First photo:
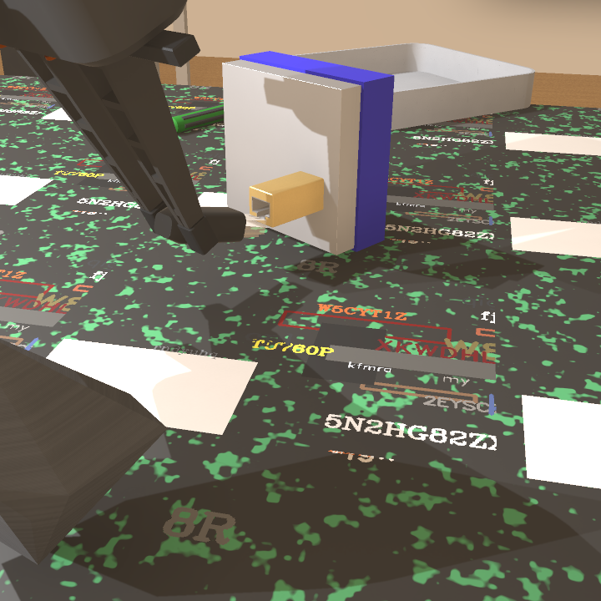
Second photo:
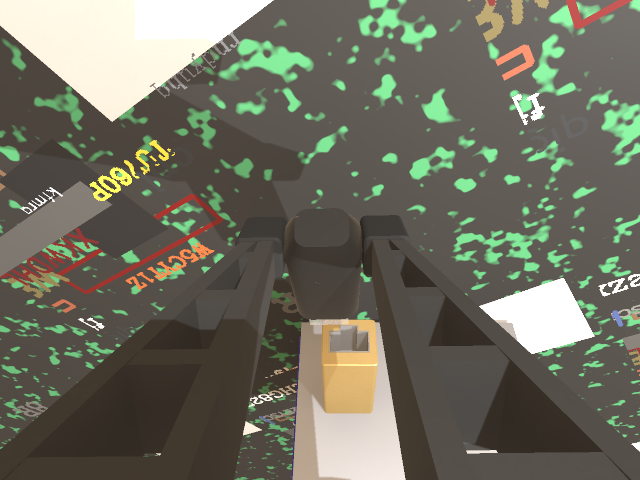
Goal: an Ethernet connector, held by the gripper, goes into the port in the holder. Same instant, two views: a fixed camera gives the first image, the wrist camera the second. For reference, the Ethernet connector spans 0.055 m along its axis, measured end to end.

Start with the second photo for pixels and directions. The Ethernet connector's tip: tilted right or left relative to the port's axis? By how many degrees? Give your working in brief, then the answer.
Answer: Tip at [329, 314]
50 mm back along its center line: [322, 237]
If it were straight, that would be at [325, 191]
The difference has a component of 2.0 px left
At about 4.43 px/mm, that's 2.0 / 4.43 = 0.5 mm
Its rear end leans asin(0.5 / 50) = 1° that way, so its tip points right
Answer: 1° right
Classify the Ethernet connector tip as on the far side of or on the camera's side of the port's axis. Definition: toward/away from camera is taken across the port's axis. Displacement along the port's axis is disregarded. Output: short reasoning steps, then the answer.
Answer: The second photo: tip at [329, 314], port at [349, 341]
The first photo: tip at [257, 224], port at [260, 207]
Let g be the gap along the axis, d the offset away from the second photo's camera, and s the offset to the right in the second photo
s ≈ -6.2 mm
In the second photo it looks 7.8 mm out along the axis: 0.52 g + 0.85 d + 0.03 s = 7.8
In the first photo it looks 4.0 mm out along the axis: 0.78 g + 0.28 d + 0.55 s = 4.0
Solving: g = 7.9 mm, d = 4.6 mm
Answer: Far side
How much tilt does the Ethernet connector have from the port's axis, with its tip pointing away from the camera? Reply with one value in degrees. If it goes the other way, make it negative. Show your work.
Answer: If it were straight, the Ethernet connector would be seen about 34° from end-on
It's seen about 19° from end-on
Its rear end leans 34 - 19 = 15° towards the camera, so its tip points away from the camera
Answer: 15
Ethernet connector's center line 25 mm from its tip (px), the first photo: [216, 224]
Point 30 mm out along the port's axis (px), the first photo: [211, 223]
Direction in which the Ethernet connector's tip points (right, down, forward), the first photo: [0.68, -0.08, 0.73]
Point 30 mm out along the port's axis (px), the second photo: [350, 281]
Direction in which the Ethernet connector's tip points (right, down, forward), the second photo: [0.03, 0.48, 0.88]
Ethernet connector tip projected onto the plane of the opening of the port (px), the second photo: [329, 328]
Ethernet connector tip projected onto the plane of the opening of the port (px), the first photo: [269, 219]
